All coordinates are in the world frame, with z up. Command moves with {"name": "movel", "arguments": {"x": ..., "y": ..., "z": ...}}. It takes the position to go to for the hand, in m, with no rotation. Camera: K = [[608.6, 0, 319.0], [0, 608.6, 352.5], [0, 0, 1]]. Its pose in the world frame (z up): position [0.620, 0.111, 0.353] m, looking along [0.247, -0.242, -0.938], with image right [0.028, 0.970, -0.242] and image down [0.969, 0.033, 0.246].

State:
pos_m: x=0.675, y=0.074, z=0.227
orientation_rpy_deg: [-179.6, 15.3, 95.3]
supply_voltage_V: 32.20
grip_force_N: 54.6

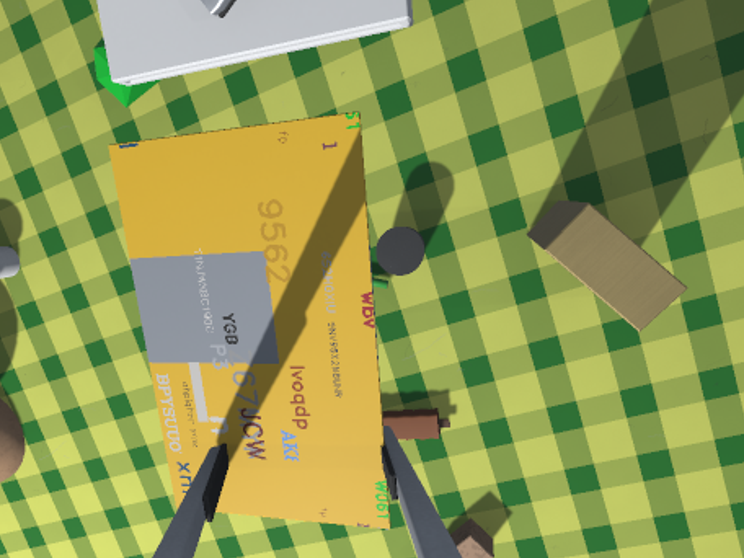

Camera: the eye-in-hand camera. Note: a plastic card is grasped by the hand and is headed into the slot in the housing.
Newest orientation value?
[-179.6, 15.3, 95.3]

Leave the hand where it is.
{"name": "movel", "arguments": {"x": 0.675, "y": 0.074, "z": 0.227}}
